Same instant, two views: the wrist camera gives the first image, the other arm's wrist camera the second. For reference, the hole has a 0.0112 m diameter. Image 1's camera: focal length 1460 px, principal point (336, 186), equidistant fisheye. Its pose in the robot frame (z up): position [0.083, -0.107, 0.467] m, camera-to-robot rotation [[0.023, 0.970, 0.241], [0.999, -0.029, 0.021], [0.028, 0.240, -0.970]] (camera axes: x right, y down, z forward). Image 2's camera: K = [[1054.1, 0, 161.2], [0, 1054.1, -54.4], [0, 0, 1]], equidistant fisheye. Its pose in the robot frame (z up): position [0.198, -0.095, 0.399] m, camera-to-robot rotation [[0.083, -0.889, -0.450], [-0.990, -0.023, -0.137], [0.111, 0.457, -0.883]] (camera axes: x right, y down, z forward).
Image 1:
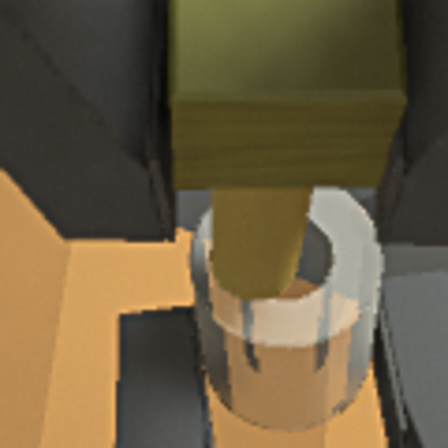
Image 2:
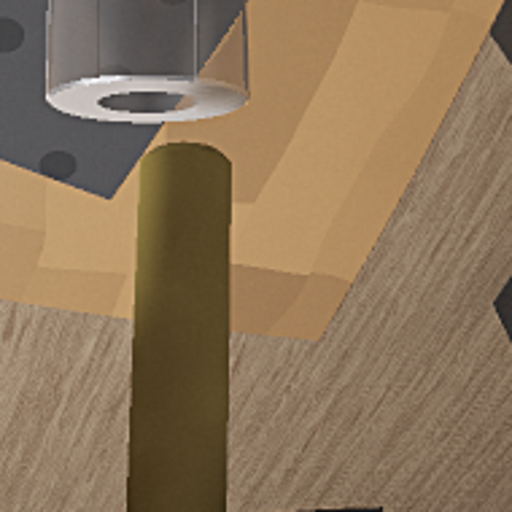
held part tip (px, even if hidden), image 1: (253, 261)
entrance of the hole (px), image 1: (285, 256)
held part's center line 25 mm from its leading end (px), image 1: (262, 185)
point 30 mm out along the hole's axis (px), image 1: (283, 124)
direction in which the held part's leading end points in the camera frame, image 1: [-0.09, 0.34, 0.94]
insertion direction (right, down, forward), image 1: [-0.03, 0.47, 0.88]
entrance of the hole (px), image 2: (147, 102)
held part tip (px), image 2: (185, 153)
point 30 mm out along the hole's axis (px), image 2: (149, 378)
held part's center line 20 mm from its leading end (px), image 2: (181, 340)
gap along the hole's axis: 6.2 mm
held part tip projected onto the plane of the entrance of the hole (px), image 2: (185, 96)
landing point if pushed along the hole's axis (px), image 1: (254, 284)
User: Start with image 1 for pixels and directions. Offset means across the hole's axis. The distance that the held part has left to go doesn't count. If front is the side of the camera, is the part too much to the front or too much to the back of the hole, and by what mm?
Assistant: Too much to the front, 3.4 mm.
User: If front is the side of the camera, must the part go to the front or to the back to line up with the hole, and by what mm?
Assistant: To the back, 3.4 mm.
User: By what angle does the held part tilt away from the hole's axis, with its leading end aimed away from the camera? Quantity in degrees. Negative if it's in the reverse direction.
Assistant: 8
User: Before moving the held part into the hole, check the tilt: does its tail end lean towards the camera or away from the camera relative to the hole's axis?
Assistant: towards
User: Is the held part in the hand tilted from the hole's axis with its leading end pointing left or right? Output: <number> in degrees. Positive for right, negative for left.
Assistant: -3
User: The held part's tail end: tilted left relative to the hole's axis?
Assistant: no
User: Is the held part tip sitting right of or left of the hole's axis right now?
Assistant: left
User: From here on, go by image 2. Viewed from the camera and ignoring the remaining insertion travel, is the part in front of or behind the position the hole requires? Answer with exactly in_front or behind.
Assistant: in_front
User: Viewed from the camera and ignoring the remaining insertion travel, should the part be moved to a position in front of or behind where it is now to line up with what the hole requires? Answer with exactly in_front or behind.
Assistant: behind
